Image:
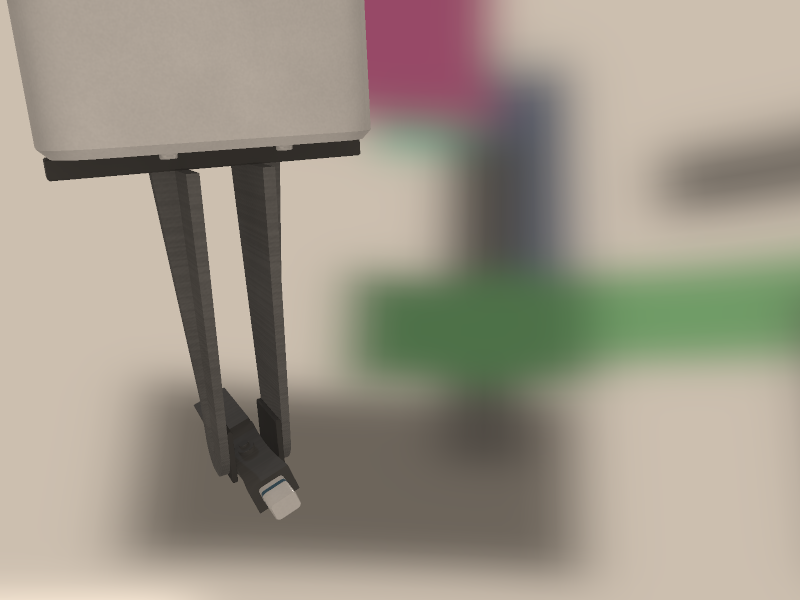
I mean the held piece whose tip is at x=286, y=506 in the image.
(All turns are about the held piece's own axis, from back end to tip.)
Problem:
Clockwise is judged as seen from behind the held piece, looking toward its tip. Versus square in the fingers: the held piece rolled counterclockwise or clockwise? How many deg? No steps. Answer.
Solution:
19 degrees clockwise

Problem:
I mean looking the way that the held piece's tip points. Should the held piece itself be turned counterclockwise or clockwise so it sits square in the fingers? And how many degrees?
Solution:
19 degrees counterclockwise

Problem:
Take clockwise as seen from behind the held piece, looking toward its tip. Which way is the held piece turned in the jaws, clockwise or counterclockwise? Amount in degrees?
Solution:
19 degrees clockwise

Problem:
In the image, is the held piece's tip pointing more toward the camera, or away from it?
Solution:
toward
